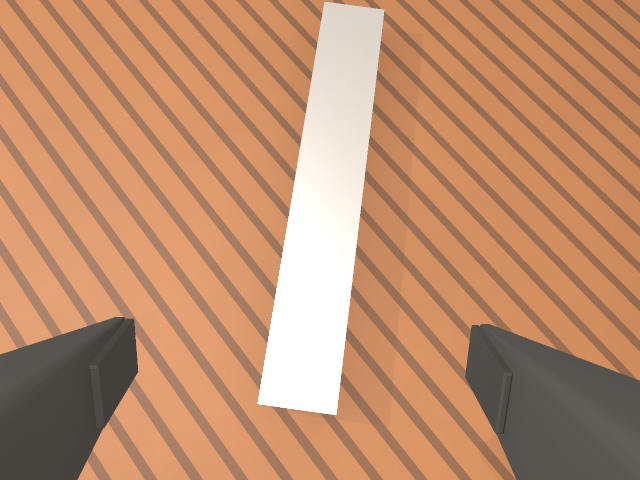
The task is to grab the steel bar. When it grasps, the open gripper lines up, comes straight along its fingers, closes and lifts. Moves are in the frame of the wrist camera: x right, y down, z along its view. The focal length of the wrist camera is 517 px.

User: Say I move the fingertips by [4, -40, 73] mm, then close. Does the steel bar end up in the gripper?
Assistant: No.
